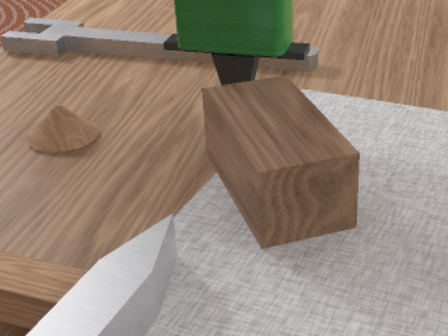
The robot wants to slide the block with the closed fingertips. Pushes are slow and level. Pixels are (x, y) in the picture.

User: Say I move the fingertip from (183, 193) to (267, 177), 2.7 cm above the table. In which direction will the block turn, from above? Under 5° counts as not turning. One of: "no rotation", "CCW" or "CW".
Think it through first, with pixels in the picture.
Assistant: In the picture, it goes mostly right.
The center of mass is at (275, 154).
The push's line passes below the center of mass.
Pushing right, below the center of mass, turns it counterclockwise.
Answer: CCW
